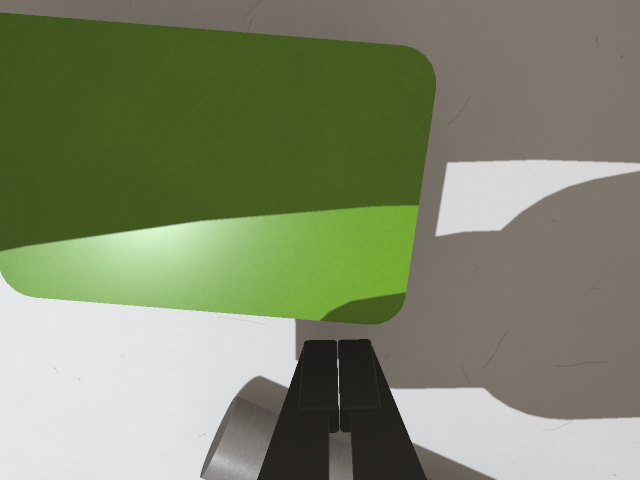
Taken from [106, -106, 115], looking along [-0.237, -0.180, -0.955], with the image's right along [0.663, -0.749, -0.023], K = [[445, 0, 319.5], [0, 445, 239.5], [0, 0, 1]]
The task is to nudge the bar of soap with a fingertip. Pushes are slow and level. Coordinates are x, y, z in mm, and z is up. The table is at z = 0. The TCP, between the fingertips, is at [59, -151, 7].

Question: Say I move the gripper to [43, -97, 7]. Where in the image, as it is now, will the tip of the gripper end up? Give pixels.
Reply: [142, 266]

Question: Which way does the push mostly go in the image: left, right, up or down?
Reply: left

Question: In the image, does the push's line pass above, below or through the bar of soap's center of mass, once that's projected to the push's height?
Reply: Below it

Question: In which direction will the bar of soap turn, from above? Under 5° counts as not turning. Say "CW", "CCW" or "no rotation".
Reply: CW
